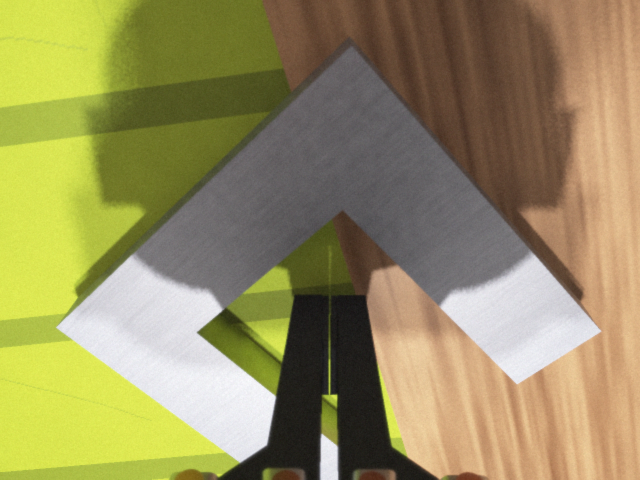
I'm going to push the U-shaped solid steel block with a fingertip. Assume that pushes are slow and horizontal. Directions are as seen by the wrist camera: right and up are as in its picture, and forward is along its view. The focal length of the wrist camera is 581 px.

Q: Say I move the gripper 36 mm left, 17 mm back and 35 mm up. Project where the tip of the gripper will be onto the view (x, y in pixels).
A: (171, 173)

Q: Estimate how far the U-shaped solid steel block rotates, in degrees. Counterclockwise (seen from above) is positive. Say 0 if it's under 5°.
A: 0
